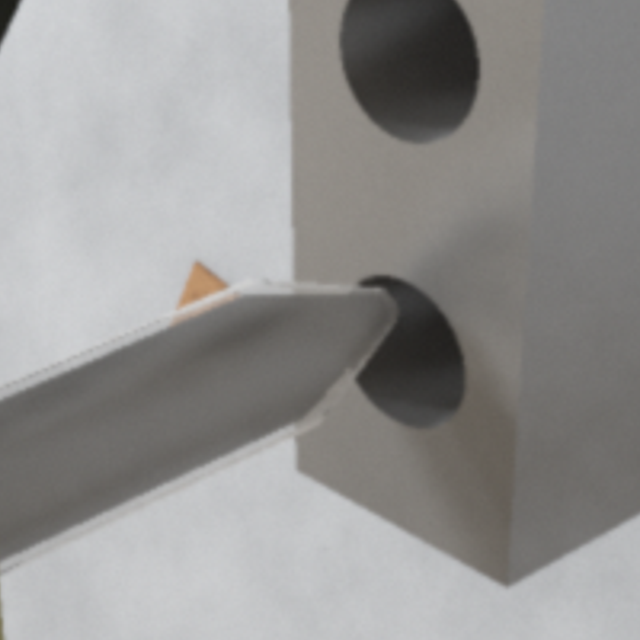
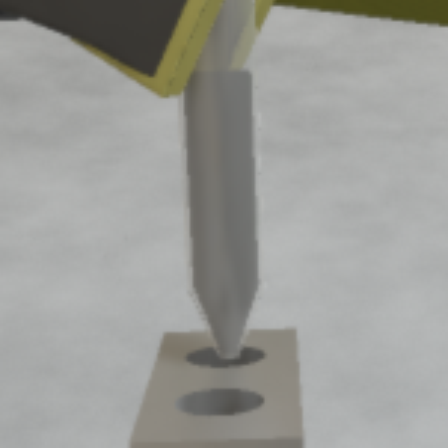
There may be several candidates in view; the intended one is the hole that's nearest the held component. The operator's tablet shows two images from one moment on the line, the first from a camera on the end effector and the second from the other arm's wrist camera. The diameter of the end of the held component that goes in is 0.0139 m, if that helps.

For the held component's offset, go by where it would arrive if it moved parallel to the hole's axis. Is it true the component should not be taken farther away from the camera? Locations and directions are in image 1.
No
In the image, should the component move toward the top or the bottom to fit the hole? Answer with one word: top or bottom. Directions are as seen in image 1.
bottom
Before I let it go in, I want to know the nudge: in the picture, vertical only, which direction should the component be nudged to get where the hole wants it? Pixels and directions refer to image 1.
Down
